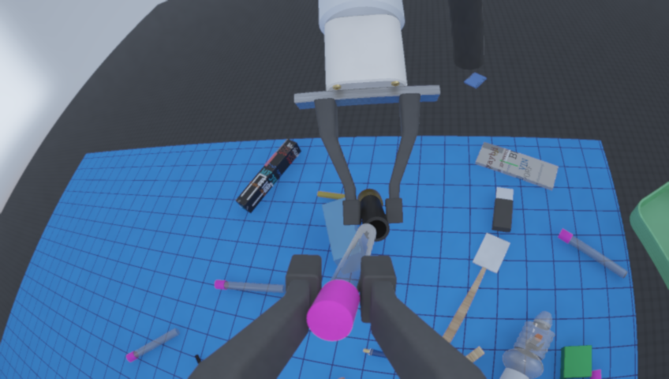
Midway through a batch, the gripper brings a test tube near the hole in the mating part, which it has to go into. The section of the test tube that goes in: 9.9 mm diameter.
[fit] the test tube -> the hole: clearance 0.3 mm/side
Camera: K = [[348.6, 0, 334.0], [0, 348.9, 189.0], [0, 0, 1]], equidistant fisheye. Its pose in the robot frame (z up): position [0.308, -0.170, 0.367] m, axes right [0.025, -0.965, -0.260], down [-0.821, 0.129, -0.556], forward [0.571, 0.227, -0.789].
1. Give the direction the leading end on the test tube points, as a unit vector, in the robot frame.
[0.66, 0.03, -0.75]

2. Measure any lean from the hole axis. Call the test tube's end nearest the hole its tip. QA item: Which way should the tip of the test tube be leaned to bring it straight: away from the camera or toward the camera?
The tip should be leaned 9.1° toward the camera.

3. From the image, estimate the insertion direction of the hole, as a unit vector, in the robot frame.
[0.75, 0.17, -0.64]

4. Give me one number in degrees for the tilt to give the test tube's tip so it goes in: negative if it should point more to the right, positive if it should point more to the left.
+7.4°

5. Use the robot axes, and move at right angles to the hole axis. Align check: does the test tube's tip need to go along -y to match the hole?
Yes
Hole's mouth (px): (376,229)
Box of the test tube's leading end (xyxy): [358, 224, 375, 240]
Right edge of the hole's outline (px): (386,227)
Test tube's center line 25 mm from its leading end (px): (361,245)
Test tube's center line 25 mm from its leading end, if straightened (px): (370,252)
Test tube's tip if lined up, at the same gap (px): (376,230)
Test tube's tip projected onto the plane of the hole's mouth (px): (366,231)
